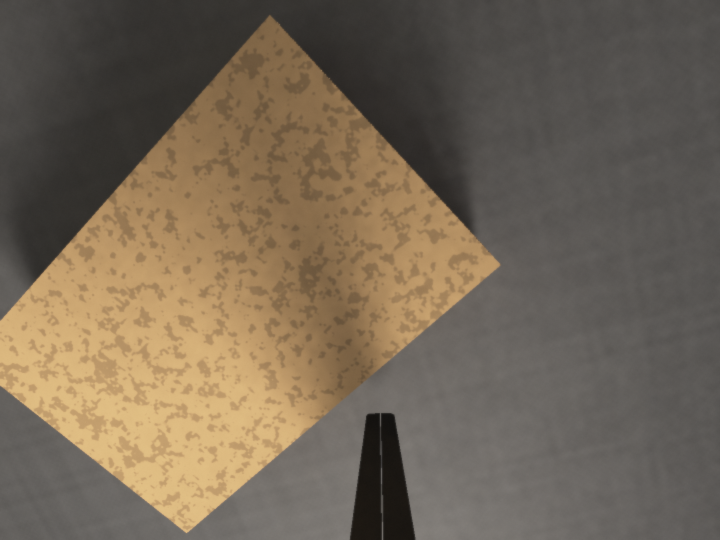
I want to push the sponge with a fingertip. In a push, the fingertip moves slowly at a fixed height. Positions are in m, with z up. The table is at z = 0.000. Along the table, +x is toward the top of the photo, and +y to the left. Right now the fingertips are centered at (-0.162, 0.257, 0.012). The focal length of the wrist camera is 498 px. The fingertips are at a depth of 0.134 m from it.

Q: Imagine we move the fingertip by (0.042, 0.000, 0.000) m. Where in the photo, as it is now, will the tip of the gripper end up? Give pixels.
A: (381, 272)

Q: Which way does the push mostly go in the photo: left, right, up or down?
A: up

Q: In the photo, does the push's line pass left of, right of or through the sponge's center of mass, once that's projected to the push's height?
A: Right of it

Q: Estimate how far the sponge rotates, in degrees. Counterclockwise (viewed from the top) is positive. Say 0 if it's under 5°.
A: 17

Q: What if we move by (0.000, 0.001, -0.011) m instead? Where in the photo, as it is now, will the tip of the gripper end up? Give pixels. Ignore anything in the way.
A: (376, 401)
